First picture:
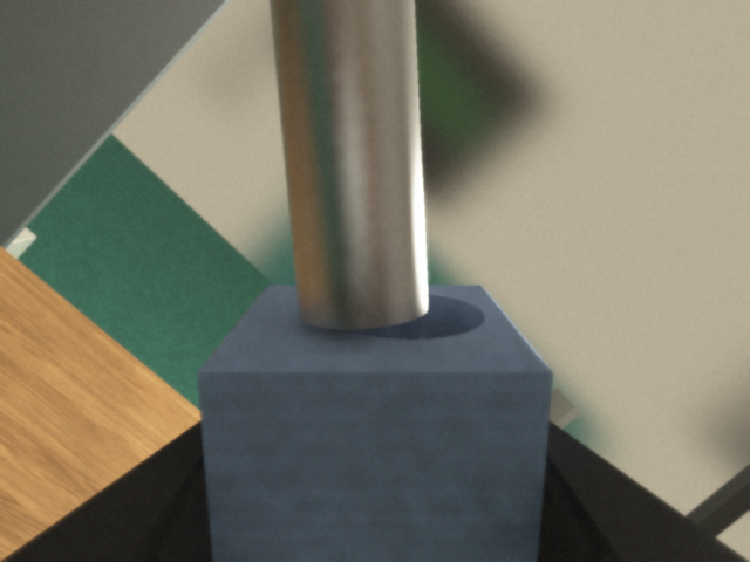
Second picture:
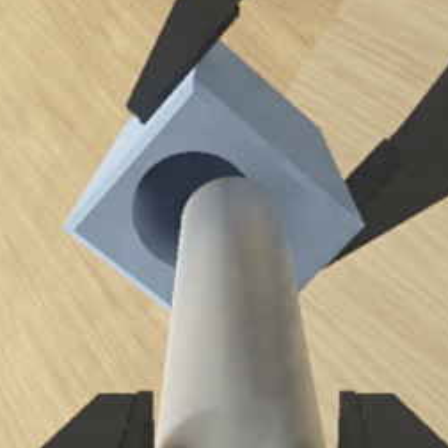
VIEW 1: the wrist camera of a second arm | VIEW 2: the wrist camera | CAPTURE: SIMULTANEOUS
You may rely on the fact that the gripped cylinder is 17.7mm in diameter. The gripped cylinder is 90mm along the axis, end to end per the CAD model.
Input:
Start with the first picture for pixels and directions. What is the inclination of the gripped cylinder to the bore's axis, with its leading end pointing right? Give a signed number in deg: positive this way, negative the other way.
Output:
+4
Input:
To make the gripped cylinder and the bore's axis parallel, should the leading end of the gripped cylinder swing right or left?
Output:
left
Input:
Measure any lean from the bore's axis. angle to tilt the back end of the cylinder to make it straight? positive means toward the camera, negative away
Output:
+2°
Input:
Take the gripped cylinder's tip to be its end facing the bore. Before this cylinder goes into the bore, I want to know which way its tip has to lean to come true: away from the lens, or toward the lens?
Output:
Away from the lens
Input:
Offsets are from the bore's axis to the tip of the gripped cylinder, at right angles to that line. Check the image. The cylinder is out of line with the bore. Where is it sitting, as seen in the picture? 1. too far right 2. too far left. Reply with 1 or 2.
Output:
2
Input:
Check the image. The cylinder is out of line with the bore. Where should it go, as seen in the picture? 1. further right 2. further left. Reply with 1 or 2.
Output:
1
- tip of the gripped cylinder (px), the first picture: (363, 310)
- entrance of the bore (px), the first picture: (407, 313)
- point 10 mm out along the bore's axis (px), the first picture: (408, 244)
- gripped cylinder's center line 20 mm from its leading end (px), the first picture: (353, 162)
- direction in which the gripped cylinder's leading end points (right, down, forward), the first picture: [0.06, 0.98, 0.19]
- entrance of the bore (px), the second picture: (194, 212)
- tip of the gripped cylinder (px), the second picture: (233, 224)
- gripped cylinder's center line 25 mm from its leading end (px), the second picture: (235, 294)
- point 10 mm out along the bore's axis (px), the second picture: (191, 231)
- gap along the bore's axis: 1.2 mm
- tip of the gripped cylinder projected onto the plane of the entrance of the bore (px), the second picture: (233, 222)
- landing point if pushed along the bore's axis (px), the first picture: (363, 319)
